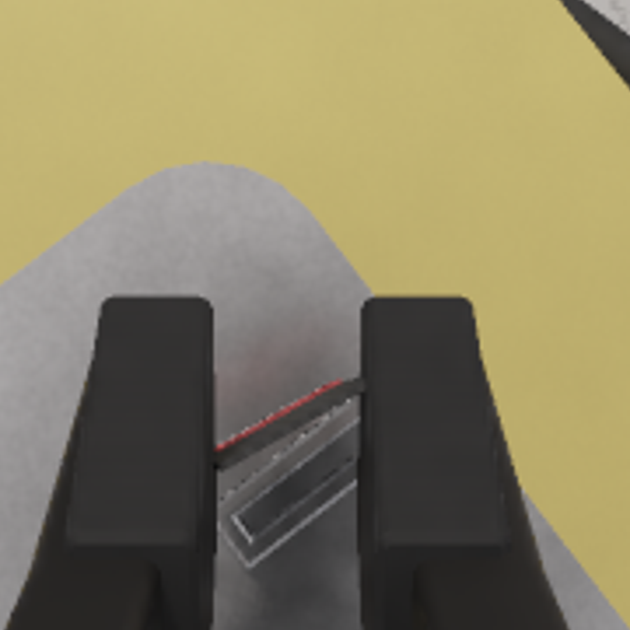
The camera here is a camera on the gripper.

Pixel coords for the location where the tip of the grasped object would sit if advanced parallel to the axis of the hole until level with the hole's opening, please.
(265, 419)
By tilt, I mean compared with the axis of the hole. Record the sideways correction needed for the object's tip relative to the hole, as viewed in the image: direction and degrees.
Right, 5°
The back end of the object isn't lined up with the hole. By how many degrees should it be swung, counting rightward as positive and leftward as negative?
-5°
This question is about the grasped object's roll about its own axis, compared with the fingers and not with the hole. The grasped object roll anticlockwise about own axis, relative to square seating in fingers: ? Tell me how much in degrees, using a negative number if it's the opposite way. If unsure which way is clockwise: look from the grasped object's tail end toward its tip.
+29
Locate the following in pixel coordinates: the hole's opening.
(307, 478)
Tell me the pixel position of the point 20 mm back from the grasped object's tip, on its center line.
(286, 423)
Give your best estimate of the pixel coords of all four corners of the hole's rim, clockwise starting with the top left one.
(235, 517), (361, 419), (377, 440), (252, 539)
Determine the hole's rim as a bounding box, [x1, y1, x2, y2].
[235, 419, 377, 539]
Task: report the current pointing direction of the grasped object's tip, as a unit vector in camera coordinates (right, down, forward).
[-0.09, 0.20, 0.98]
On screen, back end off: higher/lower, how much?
Higher, 4°
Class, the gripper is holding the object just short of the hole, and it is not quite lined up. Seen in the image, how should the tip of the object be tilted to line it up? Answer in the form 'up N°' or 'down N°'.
up 4°
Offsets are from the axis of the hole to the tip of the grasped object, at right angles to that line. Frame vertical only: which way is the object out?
Toward the top
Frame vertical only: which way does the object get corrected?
Toward the bottom
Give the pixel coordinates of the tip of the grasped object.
(263, 424)
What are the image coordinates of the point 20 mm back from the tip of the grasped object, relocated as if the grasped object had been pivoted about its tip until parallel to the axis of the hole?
(259, 446)
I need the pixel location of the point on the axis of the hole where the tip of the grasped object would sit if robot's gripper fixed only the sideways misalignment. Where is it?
(307, 487)
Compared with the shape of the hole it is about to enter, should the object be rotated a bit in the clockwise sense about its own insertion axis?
No
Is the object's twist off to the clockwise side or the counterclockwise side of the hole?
clockwise
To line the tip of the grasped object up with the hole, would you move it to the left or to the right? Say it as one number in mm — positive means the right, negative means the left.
+3.3
